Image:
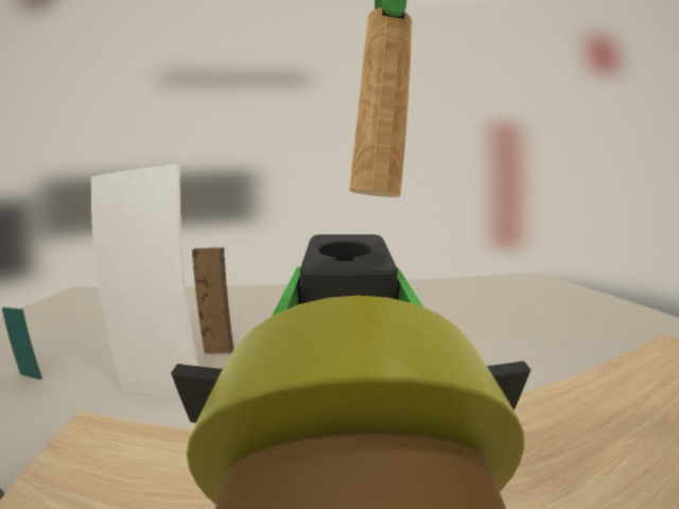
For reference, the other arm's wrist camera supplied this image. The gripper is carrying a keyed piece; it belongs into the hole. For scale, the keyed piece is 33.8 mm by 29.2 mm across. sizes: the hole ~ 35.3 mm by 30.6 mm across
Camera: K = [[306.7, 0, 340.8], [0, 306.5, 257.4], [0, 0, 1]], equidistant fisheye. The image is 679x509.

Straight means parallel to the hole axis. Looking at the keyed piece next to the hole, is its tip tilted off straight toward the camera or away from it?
Its tip is tilted off toward the camera.
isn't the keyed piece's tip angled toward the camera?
yes
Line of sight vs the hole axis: 72°
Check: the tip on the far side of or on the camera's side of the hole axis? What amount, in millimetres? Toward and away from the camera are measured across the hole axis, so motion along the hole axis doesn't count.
Far side, 1.7 mm
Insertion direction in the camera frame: [0.00, 0.94, 0.34]
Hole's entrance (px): (344, 248)
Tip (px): (374, 193)
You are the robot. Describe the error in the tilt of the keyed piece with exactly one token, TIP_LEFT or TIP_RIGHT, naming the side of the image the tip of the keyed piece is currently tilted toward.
TIP_LEFT
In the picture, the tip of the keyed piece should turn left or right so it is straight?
right
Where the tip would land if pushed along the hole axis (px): (373, 248)
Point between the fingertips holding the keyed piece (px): (388, 32)
